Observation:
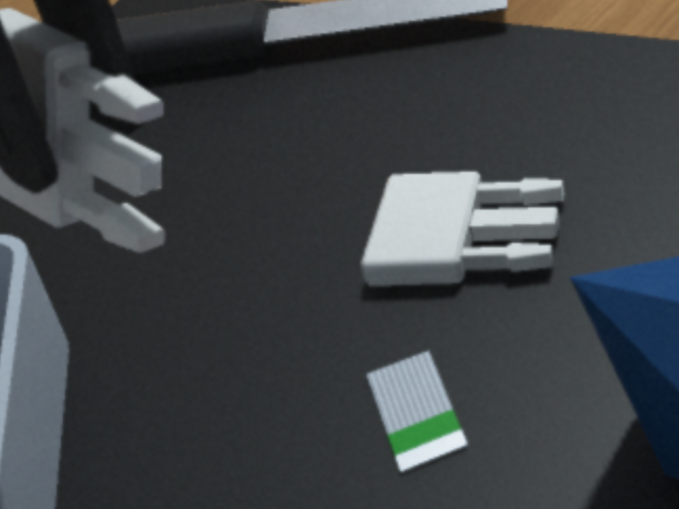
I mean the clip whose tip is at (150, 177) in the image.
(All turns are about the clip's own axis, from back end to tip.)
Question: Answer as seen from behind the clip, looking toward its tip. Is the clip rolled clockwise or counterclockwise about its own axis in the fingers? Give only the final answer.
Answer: Counterclockwise
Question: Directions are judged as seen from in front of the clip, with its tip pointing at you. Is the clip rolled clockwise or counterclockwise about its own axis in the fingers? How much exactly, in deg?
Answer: 18° clockwise
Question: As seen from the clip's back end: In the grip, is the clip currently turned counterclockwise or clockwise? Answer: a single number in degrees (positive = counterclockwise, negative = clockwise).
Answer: 18
